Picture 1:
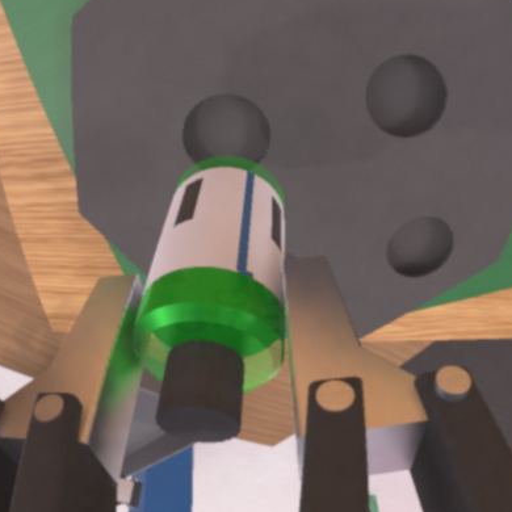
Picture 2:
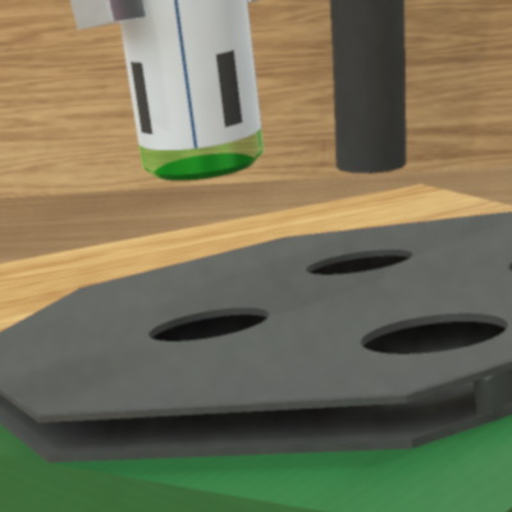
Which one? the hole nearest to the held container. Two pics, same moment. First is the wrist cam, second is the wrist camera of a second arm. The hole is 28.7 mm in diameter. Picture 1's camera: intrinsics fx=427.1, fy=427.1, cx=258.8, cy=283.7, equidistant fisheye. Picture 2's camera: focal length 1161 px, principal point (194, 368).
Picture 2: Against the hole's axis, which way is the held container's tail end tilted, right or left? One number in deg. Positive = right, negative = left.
+1.9
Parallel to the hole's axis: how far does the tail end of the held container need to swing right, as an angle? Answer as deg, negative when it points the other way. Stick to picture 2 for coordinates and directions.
-1.9
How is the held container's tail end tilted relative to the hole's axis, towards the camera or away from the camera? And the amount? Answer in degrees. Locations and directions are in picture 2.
8.5 deg towards
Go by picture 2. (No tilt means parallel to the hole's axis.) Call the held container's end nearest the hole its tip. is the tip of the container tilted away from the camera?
yes
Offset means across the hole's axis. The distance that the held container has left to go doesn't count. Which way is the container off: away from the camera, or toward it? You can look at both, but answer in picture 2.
toward
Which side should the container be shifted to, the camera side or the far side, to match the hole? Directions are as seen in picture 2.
The far side, 3.0 mm.
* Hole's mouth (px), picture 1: (226, 136)
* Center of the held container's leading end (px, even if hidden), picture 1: (229, 198)
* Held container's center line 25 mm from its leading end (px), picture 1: (219, 266)
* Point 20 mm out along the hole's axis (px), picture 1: (222, 157)
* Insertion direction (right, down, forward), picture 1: [-0.01, -0.61, 0.79]
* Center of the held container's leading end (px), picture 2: (204, 166)
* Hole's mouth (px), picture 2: (208, 323)
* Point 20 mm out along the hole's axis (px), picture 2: (194, 239)
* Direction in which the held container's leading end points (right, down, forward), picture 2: [0.13, 0.91, 0.40]
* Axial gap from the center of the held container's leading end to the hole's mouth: 36.2 mm
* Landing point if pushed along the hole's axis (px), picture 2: (230, 323)
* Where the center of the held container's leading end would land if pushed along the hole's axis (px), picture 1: (234, 151)
